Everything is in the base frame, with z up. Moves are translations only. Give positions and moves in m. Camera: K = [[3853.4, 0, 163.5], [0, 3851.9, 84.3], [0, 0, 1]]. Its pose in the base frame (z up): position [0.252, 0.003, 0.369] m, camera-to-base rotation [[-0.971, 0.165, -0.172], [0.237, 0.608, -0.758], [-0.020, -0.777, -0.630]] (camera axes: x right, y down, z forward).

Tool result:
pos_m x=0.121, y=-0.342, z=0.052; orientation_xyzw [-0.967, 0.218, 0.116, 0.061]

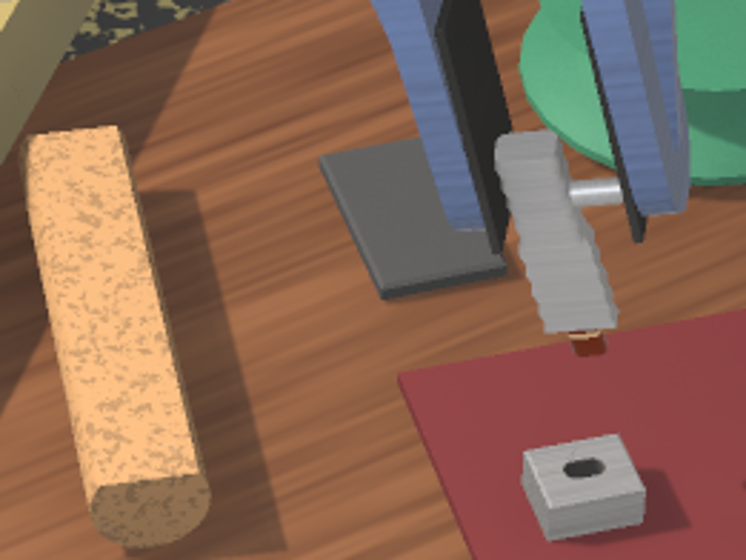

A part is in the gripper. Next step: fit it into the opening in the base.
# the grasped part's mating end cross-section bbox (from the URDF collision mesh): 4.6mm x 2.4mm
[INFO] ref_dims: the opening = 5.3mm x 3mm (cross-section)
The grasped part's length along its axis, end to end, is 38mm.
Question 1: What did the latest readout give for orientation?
[-0.967, 0.218, 0.116, 0.061]
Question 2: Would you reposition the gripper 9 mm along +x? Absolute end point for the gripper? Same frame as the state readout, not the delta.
x=0.130, y=-0.342, z=0.052
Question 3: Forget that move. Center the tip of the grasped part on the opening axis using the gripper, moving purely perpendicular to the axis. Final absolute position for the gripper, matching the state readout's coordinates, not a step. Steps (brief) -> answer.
Now at x=0.121, y=-0.342, z=0.052
Move by x=0.002, y=0.005, z=0.000
x: 0.121 + 0.002 = 0.123
y: -0.342 + 0.005 = -0.337
z: 0.052 + 0.000 = 0.052
Answer: x=0.123, y=-0.337, z=0.052
